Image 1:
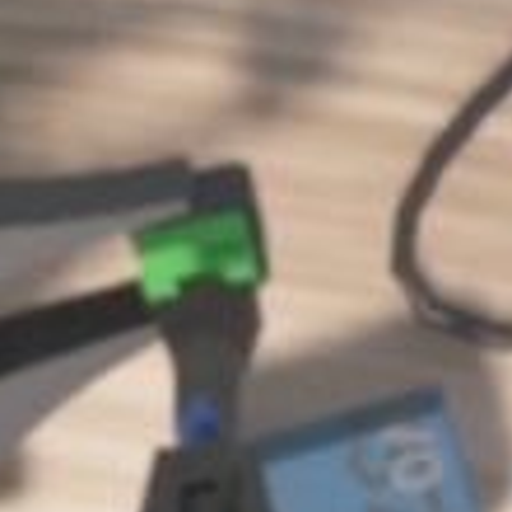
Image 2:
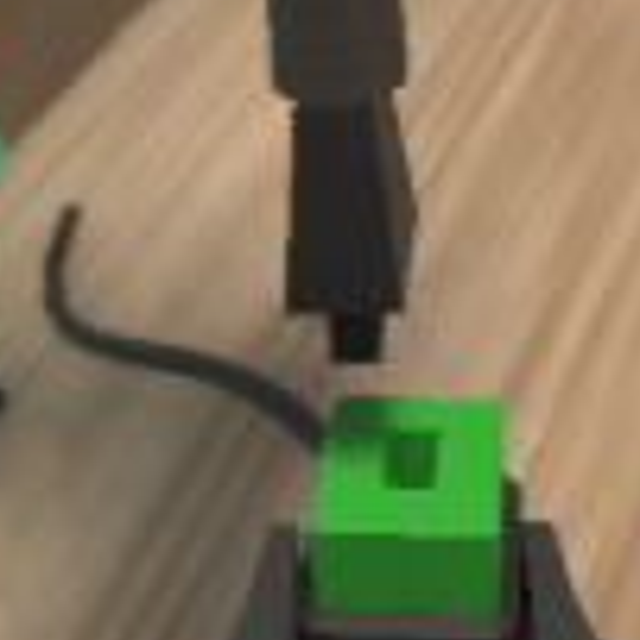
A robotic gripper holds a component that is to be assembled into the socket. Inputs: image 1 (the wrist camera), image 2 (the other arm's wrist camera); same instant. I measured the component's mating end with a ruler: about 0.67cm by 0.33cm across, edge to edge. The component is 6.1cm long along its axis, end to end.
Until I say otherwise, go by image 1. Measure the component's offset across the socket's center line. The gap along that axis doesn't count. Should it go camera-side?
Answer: No.

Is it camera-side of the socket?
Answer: Yes.

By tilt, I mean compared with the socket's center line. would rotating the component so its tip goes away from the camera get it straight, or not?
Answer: no

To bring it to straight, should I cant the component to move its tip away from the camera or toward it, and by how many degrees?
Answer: Tip toward the camera, 2°

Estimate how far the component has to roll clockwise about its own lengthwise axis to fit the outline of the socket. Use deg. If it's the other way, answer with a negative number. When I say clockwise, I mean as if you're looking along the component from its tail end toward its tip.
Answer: 0
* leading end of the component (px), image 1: (207,289)
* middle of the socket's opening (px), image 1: (199,283)
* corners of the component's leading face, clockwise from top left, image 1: (180,284), (228,273), (233,294), (186,304)
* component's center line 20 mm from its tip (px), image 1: (207,368)
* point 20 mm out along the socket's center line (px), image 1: (196,359)
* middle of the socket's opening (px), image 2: (410,457)
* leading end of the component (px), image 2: (360,339)
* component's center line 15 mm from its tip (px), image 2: (345,137)
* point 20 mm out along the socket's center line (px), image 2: (403,202)
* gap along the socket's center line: 8 mm
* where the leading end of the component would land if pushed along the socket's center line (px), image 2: (365,438)
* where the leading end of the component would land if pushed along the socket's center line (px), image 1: (208,260)
